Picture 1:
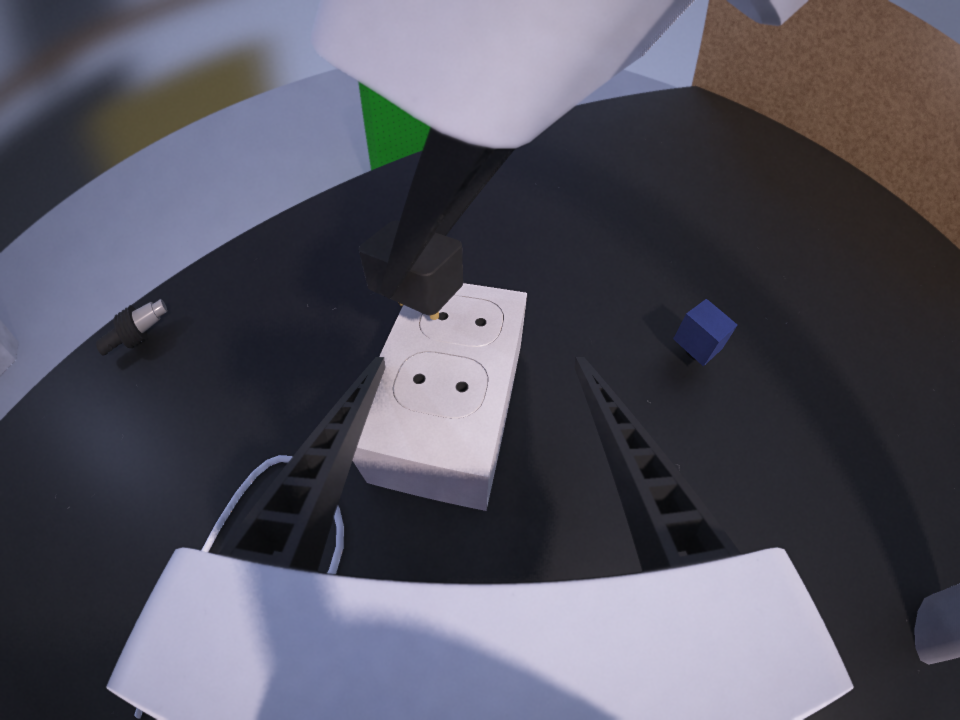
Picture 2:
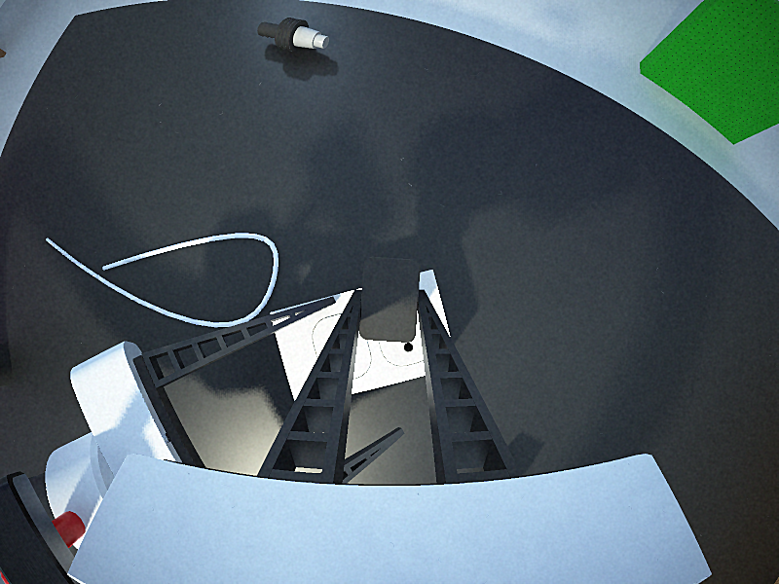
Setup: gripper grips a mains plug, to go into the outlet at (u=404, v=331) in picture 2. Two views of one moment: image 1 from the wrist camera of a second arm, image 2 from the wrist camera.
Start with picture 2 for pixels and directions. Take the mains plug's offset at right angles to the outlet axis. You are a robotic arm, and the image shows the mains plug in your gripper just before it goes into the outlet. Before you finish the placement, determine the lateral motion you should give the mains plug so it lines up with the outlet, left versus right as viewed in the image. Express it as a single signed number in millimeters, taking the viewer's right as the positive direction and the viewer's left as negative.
+8.7 mm
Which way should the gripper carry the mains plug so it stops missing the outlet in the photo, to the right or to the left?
It should carry it to the right.
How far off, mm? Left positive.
8.7 mm
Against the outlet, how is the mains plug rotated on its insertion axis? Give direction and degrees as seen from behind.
Clockwise 19°
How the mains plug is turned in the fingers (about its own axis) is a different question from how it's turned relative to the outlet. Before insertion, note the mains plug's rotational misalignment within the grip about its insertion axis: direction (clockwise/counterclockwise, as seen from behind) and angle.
Clockwise, 4°
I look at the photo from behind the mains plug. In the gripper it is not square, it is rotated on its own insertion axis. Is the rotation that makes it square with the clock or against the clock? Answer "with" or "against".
against
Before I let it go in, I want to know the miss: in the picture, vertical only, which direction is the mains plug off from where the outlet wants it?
Up
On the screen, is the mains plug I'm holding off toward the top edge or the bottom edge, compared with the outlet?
top
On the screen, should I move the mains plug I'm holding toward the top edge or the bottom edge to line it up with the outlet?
bottom
